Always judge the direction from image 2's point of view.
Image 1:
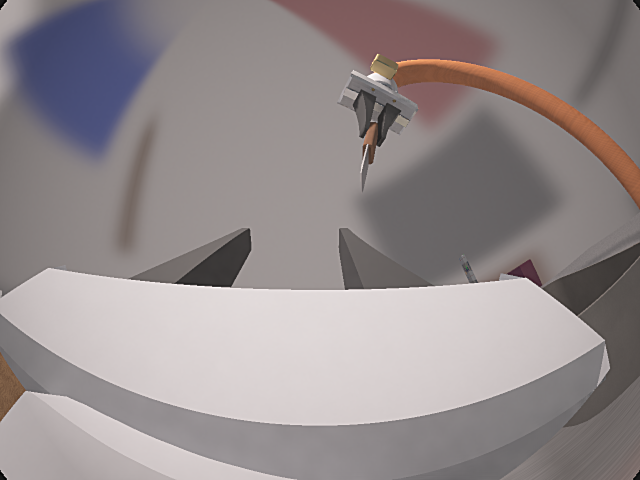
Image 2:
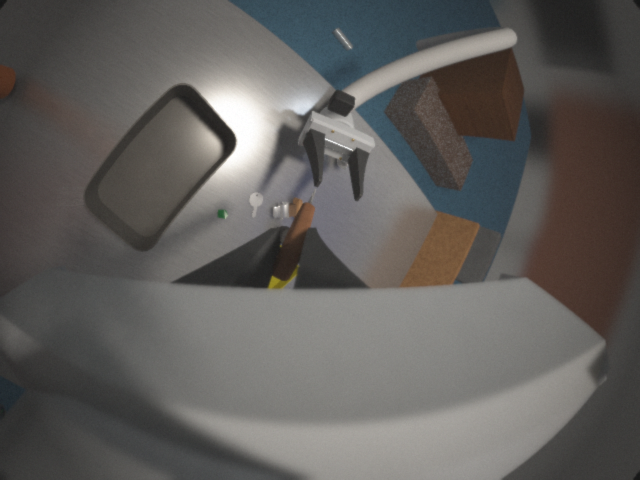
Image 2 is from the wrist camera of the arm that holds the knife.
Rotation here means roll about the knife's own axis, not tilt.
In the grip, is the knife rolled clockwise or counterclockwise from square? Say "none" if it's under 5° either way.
clockwise

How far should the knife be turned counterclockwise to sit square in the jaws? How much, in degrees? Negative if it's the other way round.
+29

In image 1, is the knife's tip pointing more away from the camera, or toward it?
toward
